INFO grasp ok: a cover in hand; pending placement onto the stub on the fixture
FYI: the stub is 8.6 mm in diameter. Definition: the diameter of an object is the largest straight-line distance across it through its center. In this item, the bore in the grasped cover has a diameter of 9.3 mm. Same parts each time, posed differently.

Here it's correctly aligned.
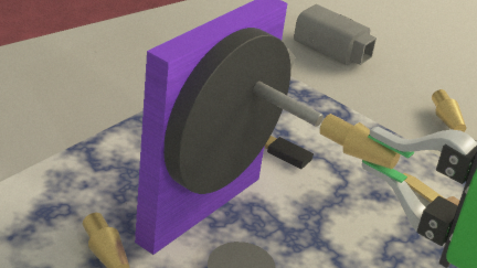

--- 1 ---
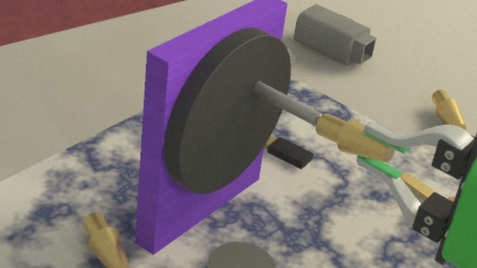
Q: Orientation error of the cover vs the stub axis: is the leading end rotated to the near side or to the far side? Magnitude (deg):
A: Far side, 10°
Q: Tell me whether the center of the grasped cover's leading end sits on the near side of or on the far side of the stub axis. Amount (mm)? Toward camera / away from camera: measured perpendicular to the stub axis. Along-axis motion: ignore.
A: Near side, 1.5 mm
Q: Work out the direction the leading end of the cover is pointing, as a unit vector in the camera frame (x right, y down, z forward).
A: [-0.74, -0.34, 0.58]

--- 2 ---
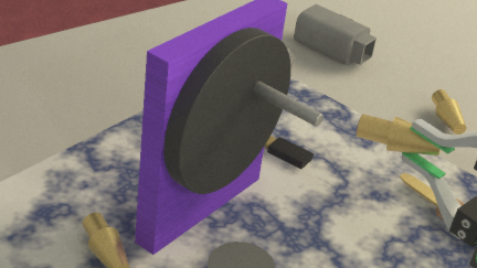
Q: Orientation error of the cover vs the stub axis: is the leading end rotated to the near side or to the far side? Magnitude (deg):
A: Near side, 10°
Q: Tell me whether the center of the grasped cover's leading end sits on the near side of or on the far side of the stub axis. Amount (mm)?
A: Near side, 2.4 mm
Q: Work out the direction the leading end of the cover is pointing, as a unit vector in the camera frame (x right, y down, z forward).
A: [-0.93, -0.25, 0.27]

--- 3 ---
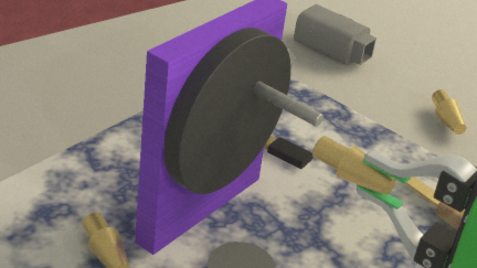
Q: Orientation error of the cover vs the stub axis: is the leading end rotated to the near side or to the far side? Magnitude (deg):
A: 0°
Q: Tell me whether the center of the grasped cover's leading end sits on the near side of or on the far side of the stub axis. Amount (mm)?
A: Near side, 17.8 mm
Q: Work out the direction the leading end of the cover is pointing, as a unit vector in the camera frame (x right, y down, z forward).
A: [-0.78, -0.44, 0.44]

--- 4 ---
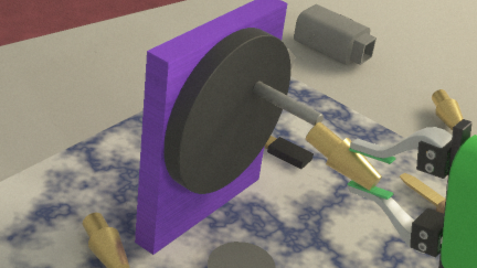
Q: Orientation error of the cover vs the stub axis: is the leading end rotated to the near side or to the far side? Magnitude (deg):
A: Near side, 9°
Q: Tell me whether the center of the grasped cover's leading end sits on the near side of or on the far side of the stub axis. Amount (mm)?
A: Near side, 6.5 mm
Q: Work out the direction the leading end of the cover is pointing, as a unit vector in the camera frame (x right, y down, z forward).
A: [-0.73, -0.62, 0.28]

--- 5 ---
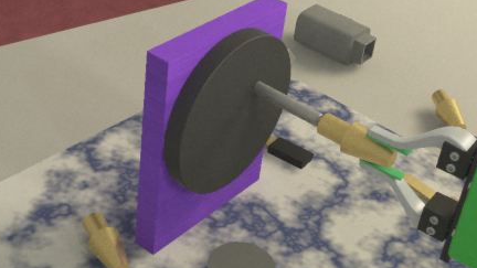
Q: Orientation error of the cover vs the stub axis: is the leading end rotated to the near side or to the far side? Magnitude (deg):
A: 0°
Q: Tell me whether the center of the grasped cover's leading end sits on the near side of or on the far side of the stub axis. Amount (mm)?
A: Far side, 0.1 mm
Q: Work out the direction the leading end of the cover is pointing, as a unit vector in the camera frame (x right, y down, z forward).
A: [-0.79, -0.43, 0.43]

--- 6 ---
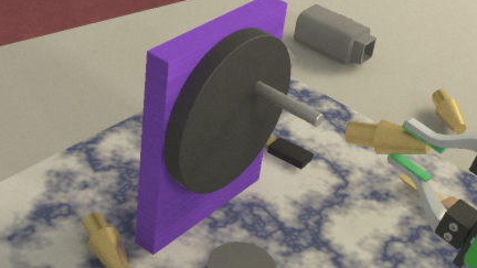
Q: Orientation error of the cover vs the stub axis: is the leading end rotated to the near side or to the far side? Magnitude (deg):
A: 0°
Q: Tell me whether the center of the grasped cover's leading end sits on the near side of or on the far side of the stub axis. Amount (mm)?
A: Far side, 3.6 mm
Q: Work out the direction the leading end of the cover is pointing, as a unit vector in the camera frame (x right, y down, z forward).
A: [-0.90, -0.15, 0.42]

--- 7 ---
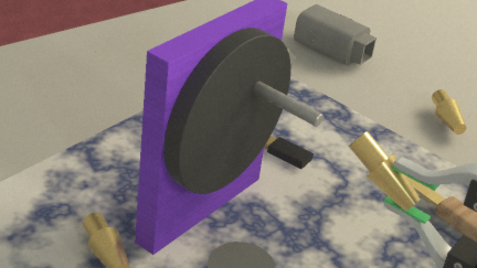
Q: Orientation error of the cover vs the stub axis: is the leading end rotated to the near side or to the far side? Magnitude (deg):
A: Near side, 20°
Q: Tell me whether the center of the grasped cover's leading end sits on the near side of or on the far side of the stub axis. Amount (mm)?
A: Near side, 13.8 mm
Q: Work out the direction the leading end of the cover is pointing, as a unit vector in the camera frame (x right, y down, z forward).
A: [-0.63, -0.77, 0.09]
